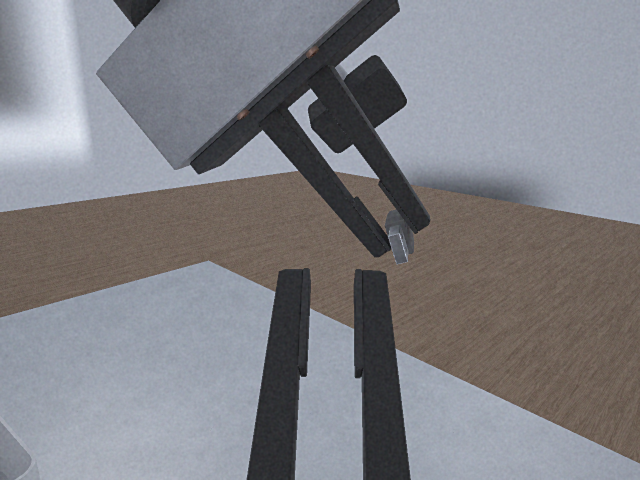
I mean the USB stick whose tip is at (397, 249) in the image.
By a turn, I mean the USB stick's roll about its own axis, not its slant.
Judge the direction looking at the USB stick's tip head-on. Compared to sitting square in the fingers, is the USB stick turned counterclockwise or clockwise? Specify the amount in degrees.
clockwise, 20°
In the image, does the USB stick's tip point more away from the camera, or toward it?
toward
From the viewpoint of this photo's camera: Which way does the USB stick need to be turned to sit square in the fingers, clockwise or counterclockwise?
counterclockwise
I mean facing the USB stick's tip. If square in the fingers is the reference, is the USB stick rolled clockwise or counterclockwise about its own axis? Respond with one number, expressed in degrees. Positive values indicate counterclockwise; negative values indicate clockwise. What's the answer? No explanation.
-20
